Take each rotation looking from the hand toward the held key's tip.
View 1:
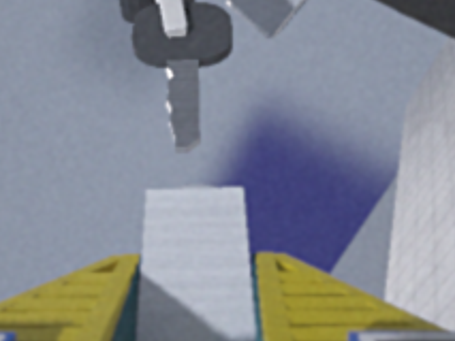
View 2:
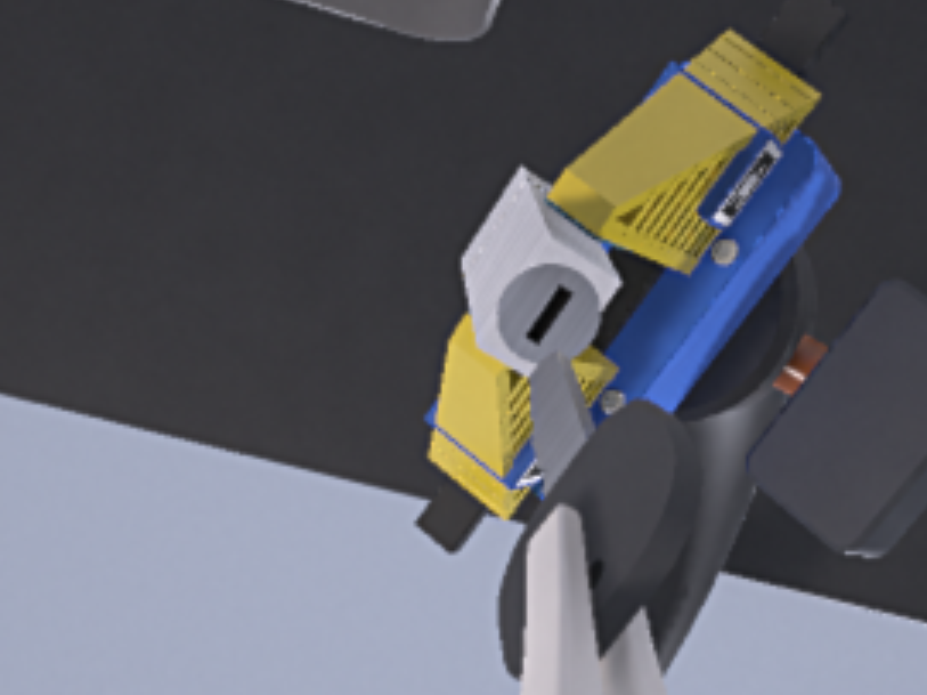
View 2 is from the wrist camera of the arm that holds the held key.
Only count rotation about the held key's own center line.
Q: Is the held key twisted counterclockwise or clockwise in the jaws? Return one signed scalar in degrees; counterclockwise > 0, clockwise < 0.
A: 0
